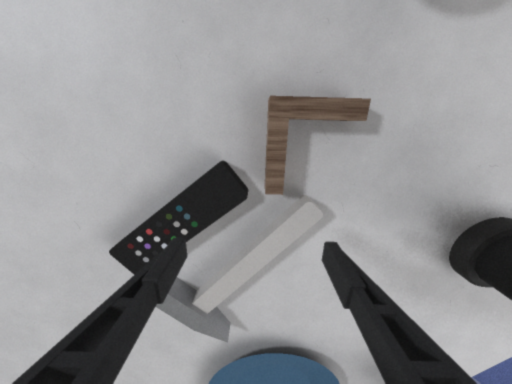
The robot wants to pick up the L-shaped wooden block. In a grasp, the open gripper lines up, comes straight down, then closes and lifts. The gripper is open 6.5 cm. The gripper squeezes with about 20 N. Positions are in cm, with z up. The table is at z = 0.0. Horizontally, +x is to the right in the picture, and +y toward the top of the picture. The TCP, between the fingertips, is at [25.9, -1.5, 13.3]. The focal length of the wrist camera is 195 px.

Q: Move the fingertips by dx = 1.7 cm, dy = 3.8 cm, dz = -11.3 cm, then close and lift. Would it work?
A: Yes.

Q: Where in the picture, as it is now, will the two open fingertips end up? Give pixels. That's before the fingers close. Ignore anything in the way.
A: [240, 143] and [308, 145]

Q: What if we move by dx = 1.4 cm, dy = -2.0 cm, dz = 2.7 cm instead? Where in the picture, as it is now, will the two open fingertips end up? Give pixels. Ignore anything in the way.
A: [205, 334] and [375, 339]

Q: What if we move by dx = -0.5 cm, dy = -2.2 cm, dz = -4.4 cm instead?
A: [204, 236] and [293, 239]

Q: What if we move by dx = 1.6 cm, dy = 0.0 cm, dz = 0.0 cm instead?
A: [219, 247] and [355, 251]

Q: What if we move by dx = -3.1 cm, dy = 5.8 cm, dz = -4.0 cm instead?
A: [145, 119] and [258, 122]
